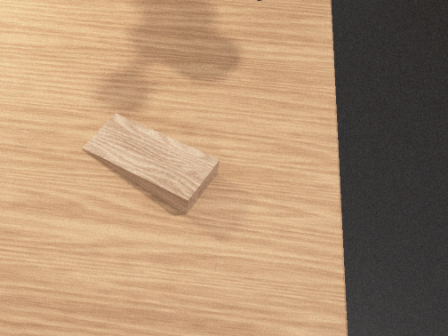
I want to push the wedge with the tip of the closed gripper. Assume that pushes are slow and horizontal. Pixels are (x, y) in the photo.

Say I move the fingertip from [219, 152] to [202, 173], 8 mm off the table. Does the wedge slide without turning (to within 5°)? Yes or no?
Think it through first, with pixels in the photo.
In the photo, it goes mostly down.
The center of mass is at [162, 165].
The push's line passes right of the center of mass.
Pushing down, right of the center of mass, turns it clockwise.
Answer: No
